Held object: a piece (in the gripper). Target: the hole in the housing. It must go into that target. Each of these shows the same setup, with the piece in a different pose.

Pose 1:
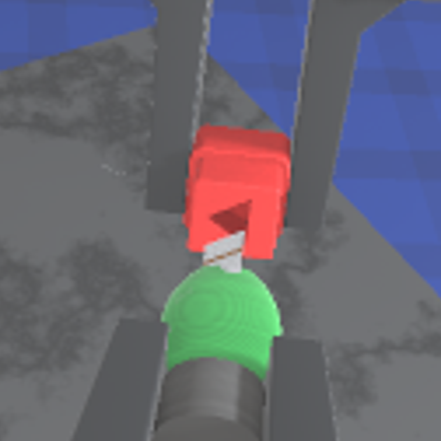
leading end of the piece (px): (230, 247)
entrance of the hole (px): (233, 221)
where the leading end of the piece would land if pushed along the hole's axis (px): (233, 221)
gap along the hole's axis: 10.3 mm

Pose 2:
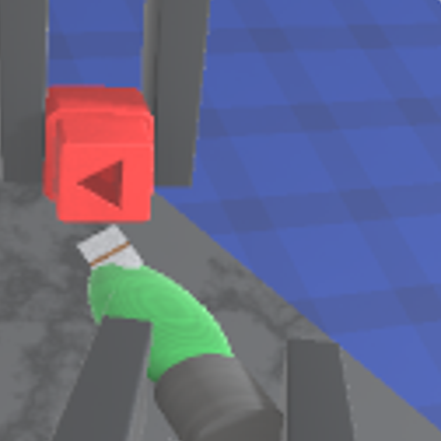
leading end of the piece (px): (100, 243)
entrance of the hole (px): (106, 184)
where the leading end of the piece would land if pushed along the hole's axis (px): (100, 241)
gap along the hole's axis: 0.9 mm

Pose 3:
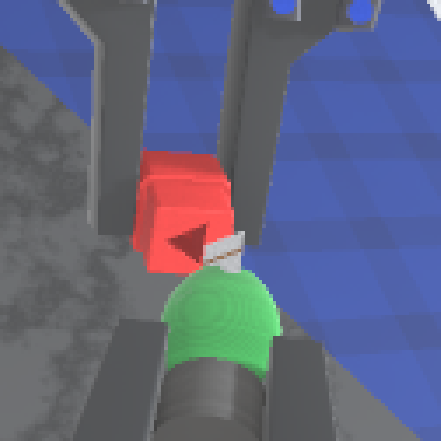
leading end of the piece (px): (230, 247)
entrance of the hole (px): (191, 243)
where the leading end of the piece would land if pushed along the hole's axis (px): (205, 189)
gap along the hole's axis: 23.1 mm

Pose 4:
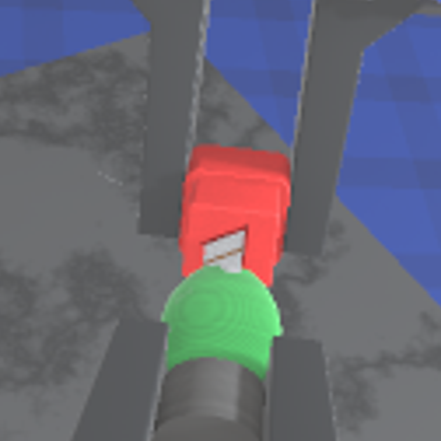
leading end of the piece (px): (230, 247)
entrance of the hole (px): (230, 246)
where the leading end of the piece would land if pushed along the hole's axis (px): (230, 246)
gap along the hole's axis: 0.2 mm

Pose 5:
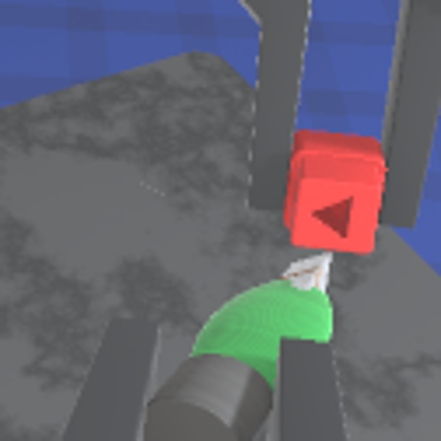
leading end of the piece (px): (317, 268)
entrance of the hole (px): (336, 217)
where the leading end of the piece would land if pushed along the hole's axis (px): (314, 207)
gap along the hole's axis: 26.8 mm

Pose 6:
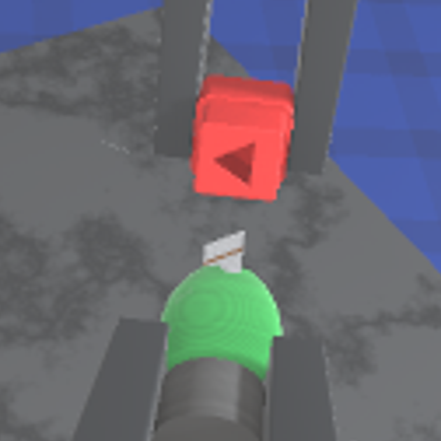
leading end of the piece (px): (230, 247)
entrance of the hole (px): (238, 163)
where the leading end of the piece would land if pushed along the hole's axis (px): (236, 193)
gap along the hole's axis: 22.9 mm

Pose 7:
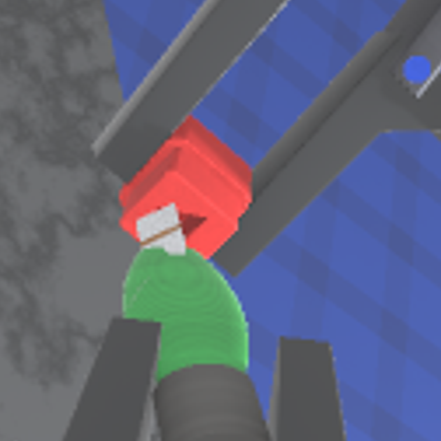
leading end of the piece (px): (159, 220)
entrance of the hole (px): (178, 226)
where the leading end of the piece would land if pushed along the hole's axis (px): (160, 217)
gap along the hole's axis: 1.2 mm

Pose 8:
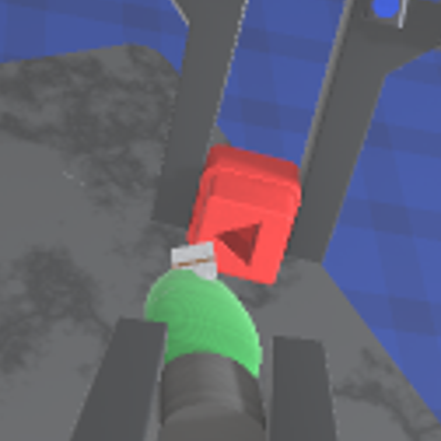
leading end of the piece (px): (193, 255)
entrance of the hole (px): (241, 242)
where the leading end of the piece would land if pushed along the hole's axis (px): (197, 233)
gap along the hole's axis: 9.7 mm
